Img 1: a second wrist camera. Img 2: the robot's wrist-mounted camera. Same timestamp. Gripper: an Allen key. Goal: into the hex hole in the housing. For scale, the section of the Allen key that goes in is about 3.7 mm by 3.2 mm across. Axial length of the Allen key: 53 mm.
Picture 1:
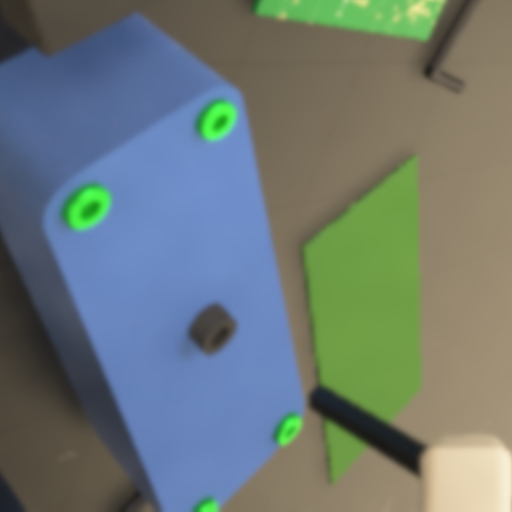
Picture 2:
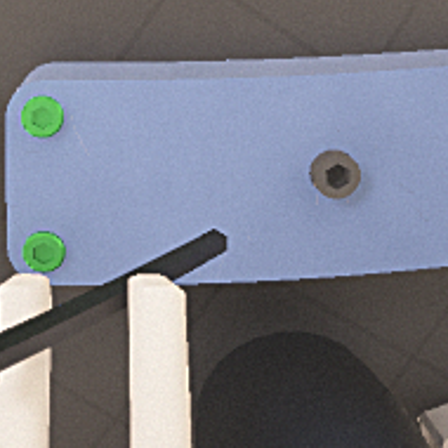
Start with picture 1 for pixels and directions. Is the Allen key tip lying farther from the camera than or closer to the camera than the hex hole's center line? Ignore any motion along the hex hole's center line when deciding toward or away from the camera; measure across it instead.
Closer
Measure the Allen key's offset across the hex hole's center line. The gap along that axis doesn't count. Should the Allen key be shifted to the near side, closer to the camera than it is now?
No
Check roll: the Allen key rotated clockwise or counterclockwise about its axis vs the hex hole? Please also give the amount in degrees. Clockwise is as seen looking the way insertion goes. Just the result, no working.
0°
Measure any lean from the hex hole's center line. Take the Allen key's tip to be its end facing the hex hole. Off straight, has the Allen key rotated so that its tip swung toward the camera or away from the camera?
Away from the camera
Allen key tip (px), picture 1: (316, 396)
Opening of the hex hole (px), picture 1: (220, 336)
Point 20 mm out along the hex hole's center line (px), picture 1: (295, 414)
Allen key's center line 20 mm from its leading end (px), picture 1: (406, 451)
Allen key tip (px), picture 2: (215, 242)
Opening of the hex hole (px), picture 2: (337, 176)
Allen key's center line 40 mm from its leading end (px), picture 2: (46, 329)
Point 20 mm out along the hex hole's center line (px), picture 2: (366, 203)
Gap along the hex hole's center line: 30.3 mm
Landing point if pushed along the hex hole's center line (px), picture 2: (198, 193)
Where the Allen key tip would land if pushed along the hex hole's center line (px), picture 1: (191, 271)
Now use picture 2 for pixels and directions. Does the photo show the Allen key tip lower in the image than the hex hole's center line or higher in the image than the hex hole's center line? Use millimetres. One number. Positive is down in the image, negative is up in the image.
1.8
